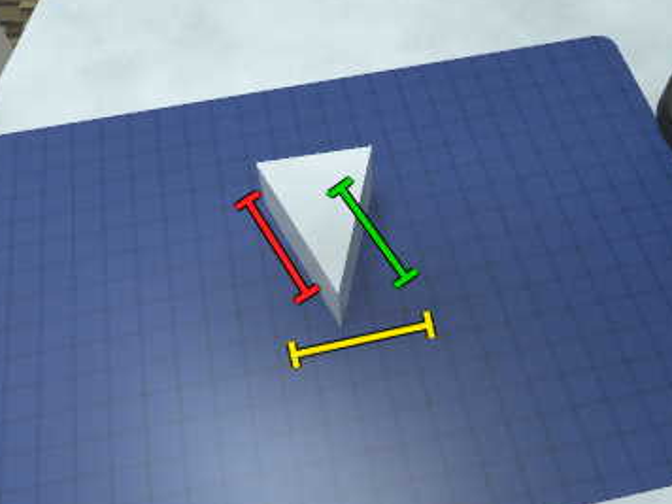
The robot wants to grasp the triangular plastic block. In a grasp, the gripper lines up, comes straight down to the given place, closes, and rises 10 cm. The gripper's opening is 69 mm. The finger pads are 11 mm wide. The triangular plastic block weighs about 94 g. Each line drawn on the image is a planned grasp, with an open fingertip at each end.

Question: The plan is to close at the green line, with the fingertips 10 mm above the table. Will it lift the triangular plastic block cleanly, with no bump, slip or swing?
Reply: No
